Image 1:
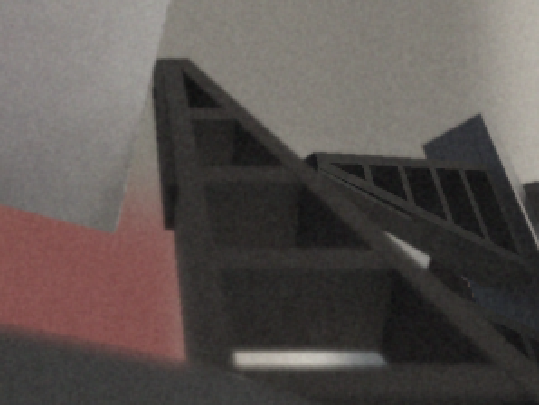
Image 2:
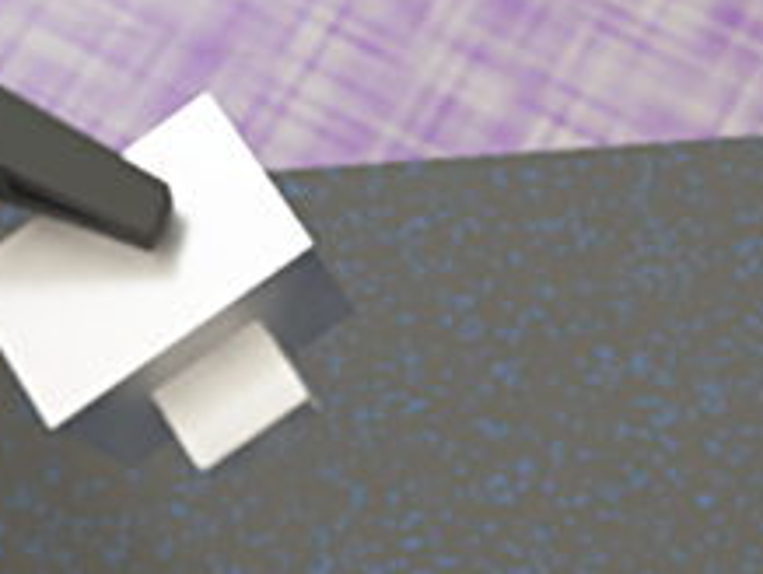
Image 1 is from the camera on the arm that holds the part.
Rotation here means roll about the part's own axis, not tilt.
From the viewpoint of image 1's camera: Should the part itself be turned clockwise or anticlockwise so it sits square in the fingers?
Anticlockwise

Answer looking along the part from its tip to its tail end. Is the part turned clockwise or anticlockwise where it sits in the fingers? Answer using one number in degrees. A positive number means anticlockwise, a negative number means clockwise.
13.8

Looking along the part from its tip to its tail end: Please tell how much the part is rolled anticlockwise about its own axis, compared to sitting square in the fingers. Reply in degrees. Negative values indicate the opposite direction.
13.8
